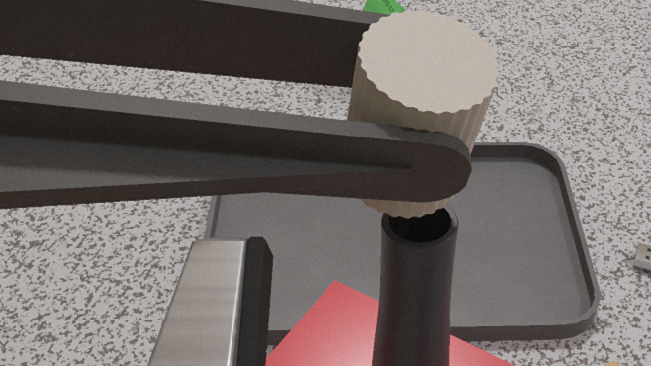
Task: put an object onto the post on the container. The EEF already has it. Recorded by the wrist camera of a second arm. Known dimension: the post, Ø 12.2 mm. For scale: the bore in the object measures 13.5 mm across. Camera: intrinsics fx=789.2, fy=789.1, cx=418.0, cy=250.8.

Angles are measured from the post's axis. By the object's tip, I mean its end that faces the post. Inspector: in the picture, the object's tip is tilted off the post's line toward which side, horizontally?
Left

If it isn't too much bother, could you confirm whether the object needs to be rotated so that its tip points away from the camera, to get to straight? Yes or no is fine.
No

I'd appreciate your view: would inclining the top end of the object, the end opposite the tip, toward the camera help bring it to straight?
No

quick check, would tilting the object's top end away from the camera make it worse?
no

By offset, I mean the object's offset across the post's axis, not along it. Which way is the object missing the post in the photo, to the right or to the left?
It's missing it to the left.

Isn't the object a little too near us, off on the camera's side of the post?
No

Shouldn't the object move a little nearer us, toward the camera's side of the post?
Yes
